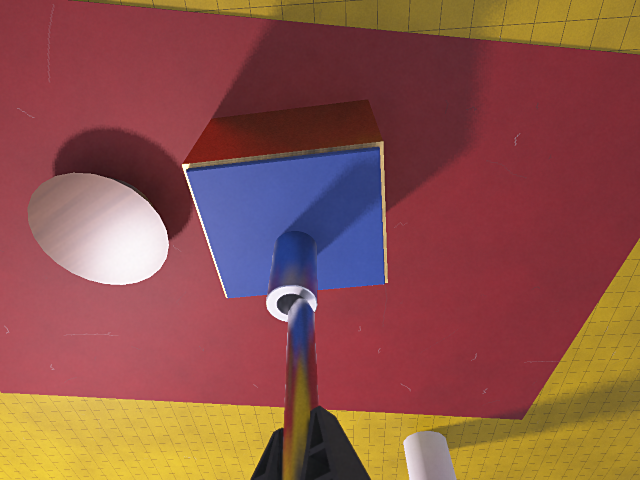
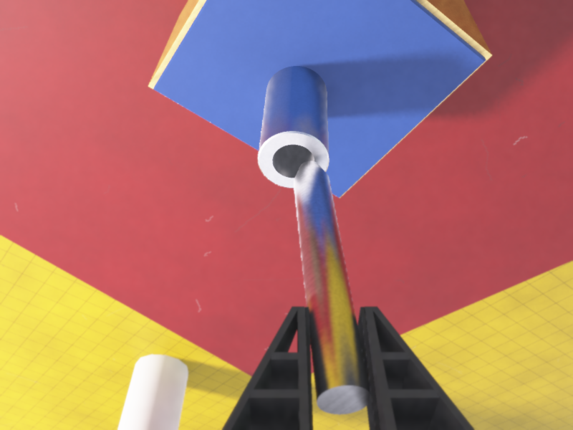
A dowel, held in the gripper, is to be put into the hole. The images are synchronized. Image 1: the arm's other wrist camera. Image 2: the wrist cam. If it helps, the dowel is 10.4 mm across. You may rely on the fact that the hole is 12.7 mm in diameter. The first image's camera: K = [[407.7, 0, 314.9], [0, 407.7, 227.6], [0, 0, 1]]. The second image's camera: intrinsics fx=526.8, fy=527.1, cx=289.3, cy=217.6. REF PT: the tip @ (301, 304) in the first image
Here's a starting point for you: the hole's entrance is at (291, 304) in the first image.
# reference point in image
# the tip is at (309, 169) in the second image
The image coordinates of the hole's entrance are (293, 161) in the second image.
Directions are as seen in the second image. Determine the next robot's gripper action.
Swing the dowel's back end 5° to the left and 3° away from the viewer, pivoting on its tip. Move the dowel 5 mm to the left. Then guide it straight in.
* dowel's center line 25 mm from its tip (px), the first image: (301, 349)
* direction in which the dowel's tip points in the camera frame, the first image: [-0.03, -0.47, 0.88]
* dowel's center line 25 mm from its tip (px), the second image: (318, 225)
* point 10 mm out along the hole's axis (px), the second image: (292, 183)
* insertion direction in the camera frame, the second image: [0.03, -0.69, 0.72]
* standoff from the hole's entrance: 3 mm
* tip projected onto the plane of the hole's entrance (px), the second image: (309, 163)
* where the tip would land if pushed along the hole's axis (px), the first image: (301, 299)
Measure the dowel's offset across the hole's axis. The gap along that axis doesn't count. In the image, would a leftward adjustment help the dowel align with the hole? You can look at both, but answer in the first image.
Yes
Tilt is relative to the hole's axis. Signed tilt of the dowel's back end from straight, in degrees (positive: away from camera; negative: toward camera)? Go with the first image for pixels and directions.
-6°
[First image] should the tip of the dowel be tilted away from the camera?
no
